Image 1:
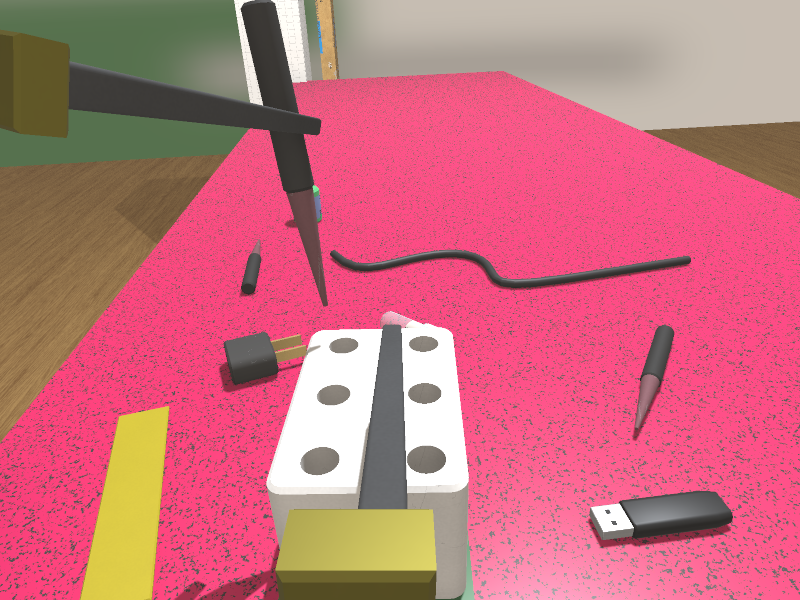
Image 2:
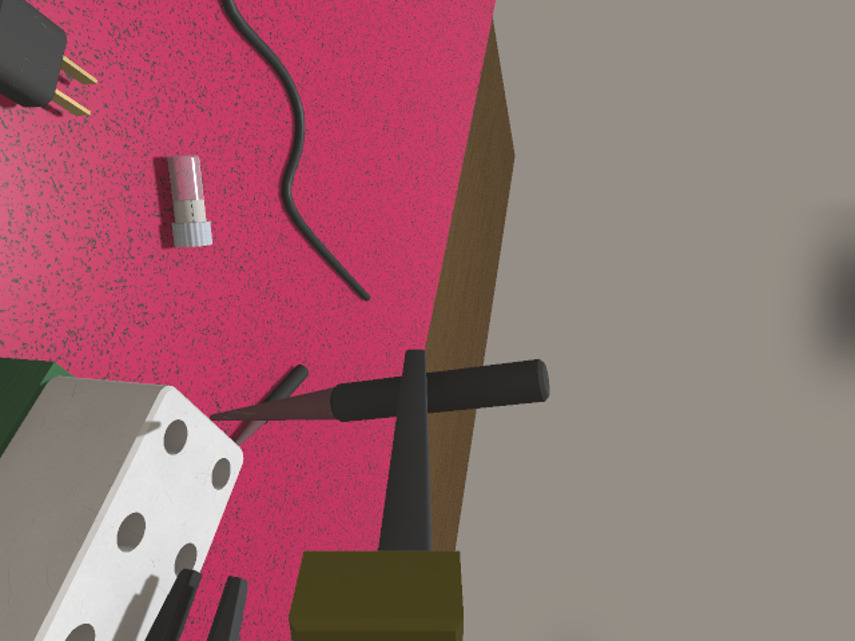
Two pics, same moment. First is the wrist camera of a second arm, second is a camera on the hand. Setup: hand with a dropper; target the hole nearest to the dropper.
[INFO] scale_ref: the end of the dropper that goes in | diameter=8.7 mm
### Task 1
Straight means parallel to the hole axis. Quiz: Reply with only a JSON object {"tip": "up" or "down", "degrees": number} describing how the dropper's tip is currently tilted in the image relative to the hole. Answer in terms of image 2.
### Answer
{"tip": "down", "degrees": 10.0}
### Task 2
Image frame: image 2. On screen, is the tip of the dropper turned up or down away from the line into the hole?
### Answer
down
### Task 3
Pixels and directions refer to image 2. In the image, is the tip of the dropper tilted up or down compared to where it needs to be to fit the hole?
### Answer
down
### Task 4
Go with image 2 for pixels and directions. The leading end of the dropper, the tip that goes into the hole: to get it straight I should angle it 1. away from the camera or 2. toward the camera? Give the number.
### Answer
2
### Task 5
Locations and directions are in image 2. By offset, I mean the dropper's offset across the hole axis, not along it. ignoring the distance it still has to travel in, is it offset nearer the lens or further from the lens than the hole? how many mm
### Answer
nearer the lens, 3.4 mm
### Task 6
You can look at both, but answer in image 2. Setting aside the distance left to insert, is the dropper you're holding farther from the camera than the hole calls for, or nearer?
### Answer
Nearer
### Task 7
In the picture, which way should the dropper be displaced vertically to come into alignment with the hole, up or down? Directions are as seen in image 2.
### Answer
Down
